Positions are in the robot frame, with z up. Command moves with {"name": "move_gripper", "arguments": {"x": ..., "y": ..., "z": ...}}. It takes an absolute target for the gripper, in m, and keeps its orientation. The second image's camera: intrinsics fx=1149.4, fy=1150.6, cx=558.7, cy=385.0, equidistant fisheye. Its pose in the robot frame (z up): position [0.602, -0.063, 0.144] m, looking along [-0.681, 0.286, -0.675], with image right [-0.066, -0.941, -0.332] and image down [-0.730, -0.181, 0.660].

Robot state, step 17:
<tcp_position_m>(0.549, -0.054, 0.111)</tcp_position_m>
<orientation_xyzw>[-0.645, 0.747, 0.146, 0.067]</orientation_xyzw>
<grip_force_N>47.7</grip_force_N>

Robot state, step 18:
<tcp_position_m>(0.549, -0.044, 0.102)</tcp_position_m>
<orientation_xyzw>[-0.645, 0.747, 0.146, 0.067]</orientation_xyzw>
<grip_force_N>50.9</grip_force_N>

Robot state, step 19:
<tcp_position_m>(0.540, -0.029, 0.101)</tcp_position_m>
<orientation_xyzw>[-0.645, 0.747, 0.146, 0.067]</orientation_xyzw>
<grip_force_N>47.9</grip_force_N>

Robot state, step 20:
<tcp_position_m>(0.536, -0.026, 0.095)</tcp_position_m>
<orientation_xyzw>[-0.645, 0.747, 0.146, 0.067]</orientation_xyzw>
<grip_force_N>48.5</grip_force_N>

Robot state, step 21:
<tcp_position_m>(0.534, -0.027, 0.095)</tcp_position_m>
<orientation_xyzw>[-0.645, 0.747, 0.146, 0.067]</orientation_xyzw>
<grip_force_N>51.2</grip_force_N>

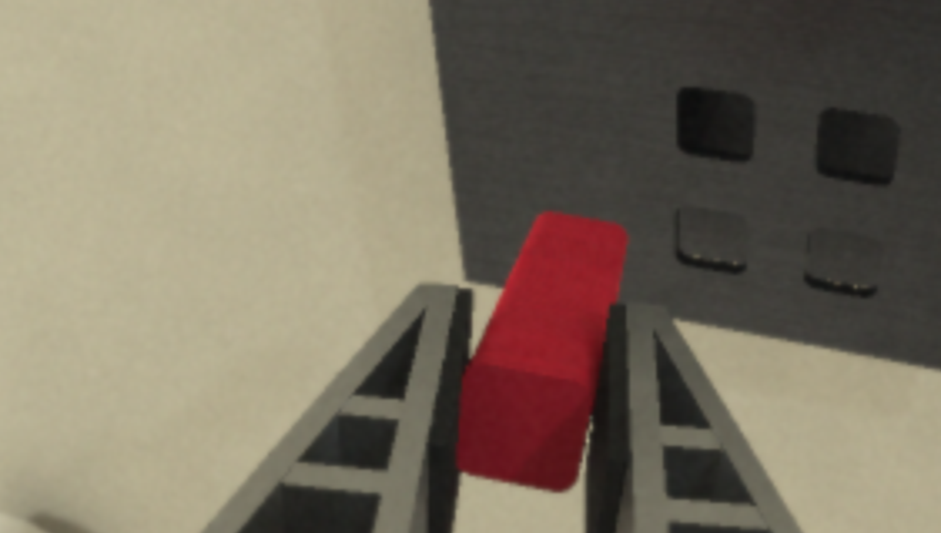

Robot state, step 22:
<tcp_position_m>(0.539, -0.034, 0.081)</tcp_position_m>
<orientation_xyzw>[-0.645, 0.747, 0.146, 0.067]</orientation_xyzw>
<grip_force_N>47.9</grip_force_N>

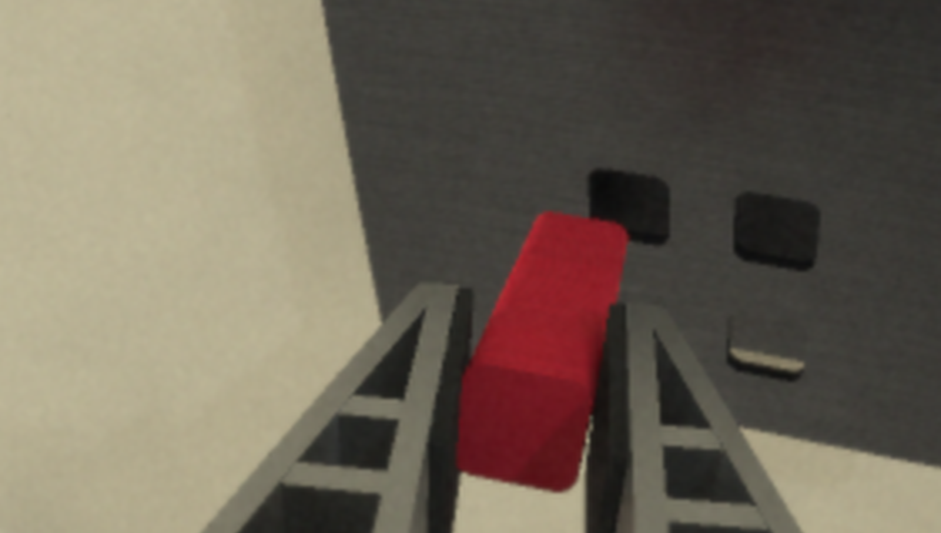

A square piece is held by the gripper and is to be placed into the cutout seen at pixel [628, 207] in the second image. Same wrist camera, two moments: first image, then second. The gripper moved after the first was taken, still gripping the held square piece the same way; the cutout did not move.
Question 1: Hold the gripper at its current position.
{"name": "move_gripper", "arguments": {"x": 0.539, "y": -0.034, "z": 0.081}}

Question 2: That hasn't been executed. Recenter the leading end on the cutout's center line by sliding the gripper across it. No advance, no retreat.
{"name": "move_gripper", "arguments": {"x": 0.533, "y": -0.033, "z": 0.081}}
